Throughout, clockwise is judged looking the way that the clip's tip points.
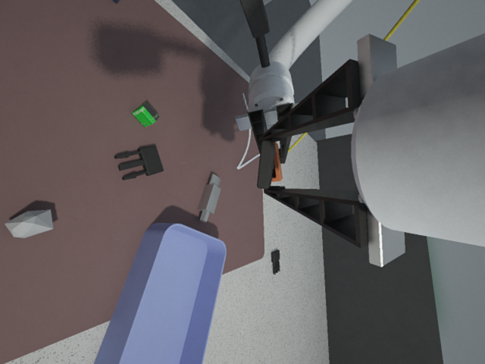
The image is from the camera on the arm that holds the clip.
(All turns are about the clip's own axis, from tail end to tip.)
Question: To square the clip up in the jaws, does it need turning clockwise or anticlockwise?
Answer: anticlockwise
